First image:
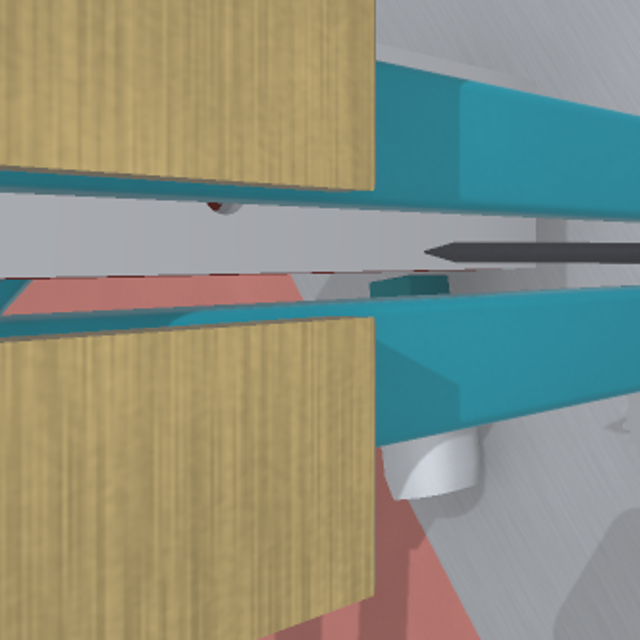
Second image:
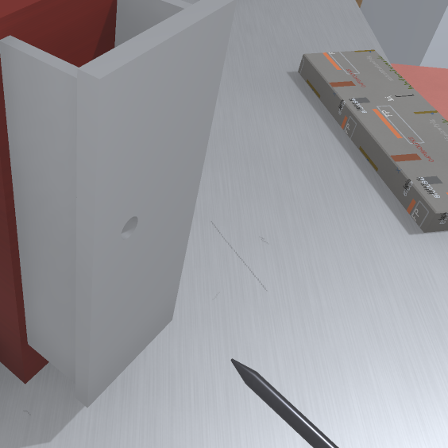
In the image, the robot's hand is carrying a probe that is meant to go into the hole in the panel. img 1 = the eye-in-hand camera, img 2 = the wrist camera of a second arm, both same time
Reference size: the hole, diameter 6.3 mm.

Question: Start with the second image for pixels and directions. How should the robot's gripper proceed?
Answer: Tilt the probe's rear end 9.7° up in the image and 12.9° closer to the camera, pivoting on its tip. Move the probe 11.9 mm up in the image. Then guide it straight in.
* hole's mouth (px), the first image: x=225, y=195
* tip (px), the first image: x=425, y=252
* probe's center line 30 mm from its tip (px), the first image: x=607, y=253
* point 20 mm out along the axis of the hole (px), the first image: x=313, y=193
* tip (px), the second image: x=231, y=359
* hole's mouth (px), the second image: x=129, y=228
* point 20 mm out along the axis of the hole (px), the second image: x=201, y=272
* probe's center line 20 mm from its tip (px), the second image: x=311, y=433
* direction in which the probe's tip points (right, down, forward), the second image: [-0.70, -0.65, 0.28]
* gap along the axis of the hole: 34.8 mm
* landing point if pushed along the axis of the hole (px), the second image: x=102, y=270
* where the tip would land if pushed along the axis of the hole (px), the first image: x=270, y=252
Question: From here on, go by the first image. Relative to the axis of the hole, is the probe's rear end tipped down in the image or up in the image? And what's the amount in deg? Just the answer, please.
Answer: down, 1.0°
